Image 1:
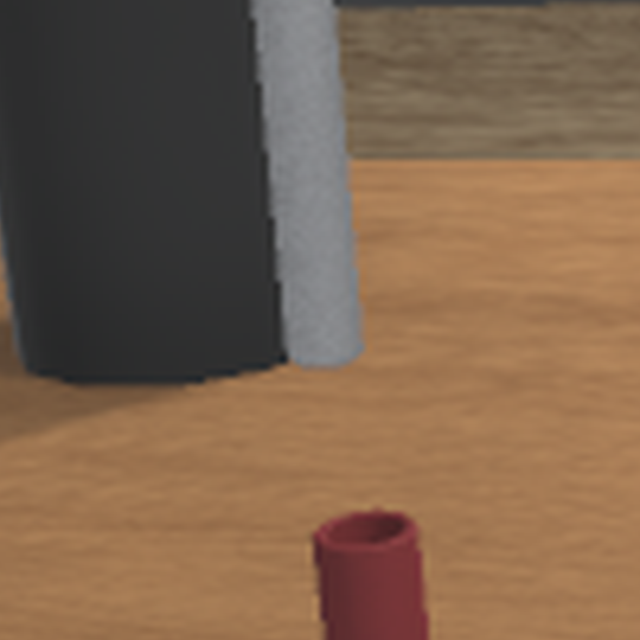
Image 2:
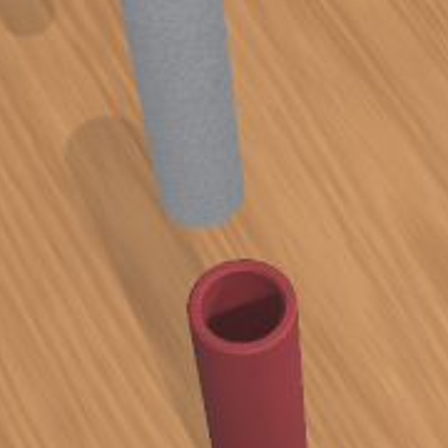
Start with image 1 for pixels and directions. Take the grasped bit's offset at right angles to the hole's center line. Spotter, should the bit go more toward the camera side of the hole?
No
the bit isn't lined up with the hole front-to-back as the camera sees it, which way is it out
forward, toward the camera
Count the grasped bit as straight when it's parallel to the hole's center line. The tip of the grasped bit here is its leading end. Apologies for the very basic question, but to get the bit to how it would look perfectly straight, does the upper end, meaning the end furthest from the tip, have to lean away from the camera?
Yes
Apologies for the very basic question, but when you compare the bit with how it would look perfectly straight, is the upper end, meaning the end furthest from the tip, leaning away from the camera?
No
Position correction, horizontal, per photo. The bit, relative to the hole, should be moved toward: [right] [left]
Right
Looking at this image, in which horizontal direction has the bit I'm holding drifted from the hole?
To the left.
